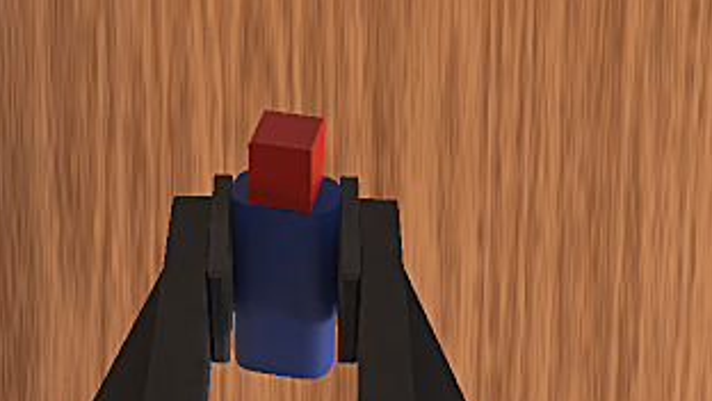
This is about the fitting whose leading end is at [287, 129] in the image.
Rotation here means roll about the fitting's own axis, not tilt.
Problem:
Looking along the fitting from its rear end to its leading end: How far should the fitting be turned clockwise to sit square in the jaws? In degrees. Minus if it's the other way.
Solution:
12
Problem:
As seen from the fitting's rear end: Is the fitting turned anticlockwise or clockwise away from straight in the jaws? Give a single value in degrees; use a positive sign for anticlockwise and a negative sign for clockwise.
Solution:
12
